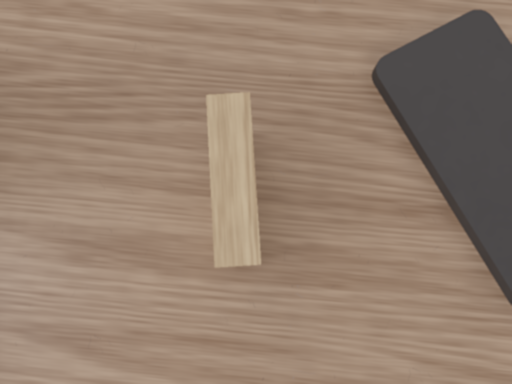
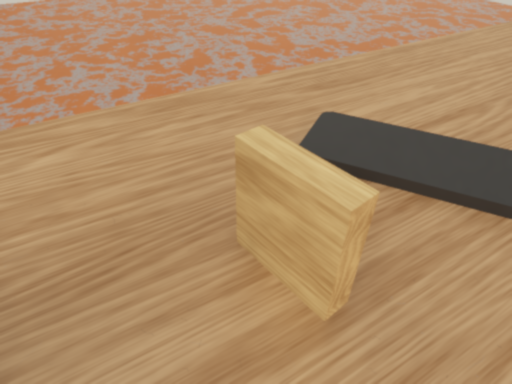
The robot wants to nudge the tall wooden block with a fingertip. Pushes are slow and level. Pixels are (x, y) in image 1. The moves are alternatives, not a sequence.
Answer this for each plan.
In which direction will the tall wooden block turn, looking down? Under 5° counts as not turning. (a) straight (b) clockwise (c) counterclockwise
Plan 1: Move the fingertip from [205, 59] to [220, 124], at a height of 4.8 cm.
a
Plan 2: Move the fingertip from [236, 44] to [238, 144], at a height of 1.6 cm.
a
